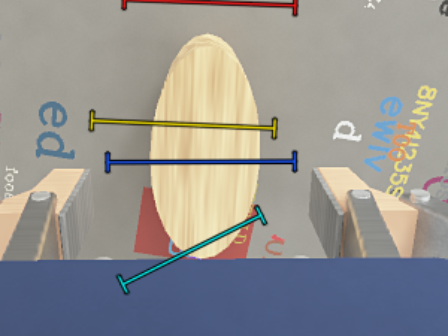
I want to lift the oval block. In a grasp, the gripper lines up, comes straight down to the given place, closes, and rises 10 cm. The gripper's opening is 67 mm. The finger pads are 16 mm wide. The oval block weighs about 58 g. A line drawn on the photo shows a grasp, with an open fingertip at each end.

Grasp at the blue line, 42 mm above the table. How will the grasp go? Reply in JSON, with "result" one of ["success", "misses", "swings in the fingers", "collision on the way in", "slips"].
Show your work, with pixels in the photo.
Open fingertips: (107, 162) and (294, 161)
Way in: clear.
Between the pads: nothing. They close 5 mm short of it.
Answer: {"result": "misses"}
